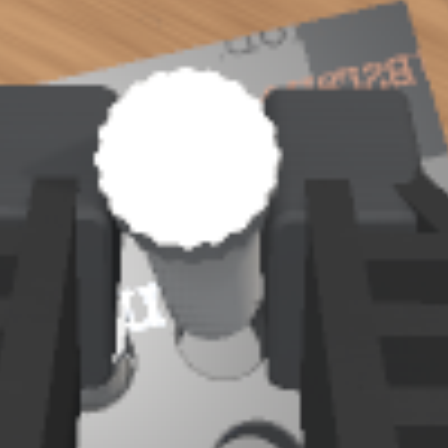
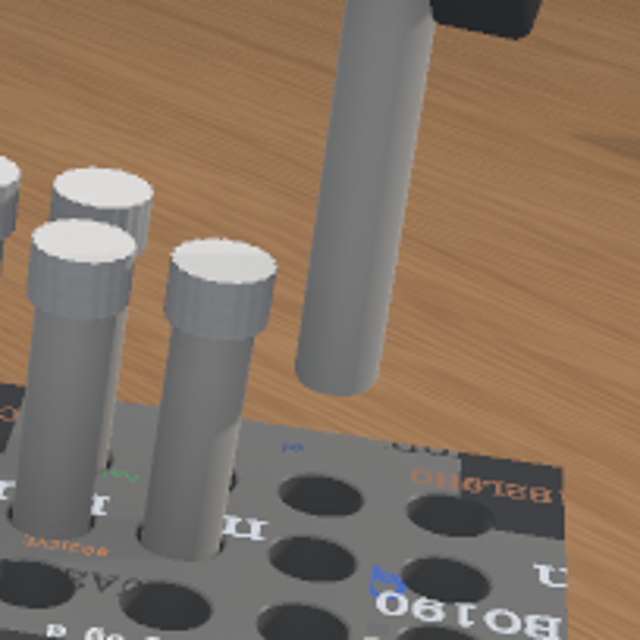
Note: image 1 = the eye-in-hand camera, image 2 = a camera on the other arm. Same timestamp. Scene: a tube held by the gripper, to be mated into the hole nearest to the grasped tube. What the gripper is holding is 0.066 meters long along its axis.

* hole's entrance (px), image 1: [223, 330]
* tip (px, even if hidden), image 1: [211, 293]
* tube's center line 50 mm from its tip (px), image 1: [195, 202]
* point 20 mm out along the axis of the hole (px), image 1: [227, 308]
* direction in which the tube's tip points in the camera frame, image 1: [0.09, 0.27, 0.96]
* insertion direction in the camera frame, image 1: [0.05, 0.27, 0.96]
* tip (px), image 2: [334, 379]
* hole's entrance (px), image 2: [312, 557]
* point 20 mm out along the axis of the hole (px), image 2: [340, 413]
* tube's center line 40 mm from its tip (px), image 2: [385, 44]
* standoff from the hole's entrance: 23.5 mm
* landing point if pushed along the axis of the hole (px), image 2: [302, 550]
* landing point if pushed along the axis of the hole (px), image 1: [209, 320]
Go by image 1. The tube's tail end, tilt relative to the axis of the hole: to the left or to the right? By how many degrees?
left, 2°
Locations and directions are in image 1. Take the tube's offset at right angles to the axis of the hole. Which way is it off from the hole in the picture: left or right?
Left
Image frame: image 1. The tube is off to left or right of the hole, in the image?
Left
